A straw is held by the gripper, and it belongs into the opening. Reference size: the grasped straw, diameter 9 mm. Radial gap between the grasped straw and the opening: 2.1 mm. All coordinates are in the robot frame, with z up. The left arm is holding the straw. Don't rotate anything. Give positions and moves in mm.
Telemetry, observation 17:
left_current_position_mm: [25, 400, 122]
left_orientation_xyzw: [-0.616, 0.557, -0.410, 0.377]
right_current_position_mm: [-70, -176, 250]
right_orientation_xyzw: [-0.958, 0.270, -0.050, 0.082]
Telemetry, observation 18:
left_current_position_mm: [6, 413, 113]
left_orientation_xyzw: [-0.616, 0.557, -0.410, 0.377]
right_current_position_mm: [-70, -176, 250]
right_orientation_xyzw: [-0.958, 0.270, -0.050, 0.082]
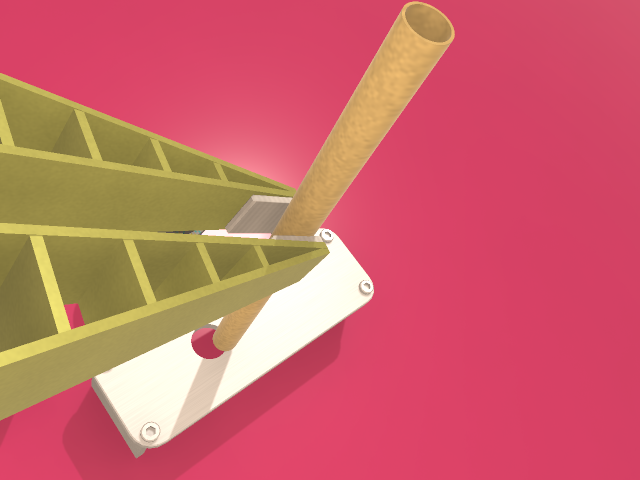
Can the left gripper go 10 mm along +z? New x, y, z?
[6, 413, 123]
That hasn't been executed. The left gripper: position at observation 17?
[25, 400, 122]
